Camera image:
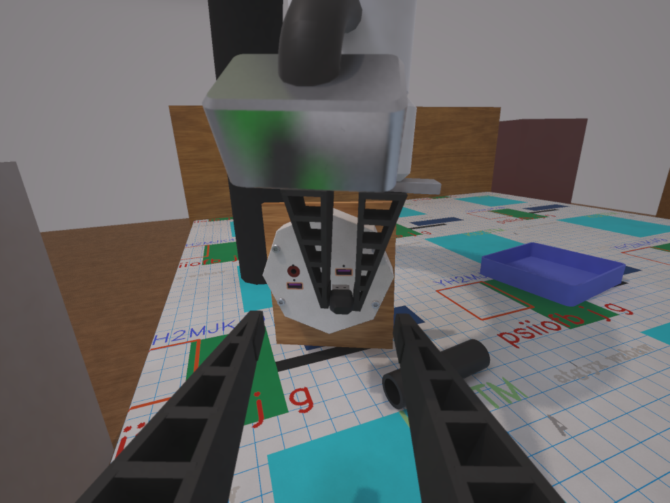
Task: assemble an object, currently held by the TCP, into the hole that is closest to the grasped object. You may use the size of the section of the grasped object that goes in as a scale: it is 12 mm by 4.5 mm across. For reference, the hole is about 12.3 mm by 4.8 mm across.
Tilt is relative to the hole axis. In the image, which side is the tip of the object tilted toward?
Left
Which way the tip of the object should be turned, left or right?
It should be turned to the right.
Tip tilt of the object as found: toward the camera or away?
As found, the tip is tilted 4° away from the camera.
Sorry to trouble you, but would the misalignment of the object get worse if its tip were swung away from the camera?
Yes
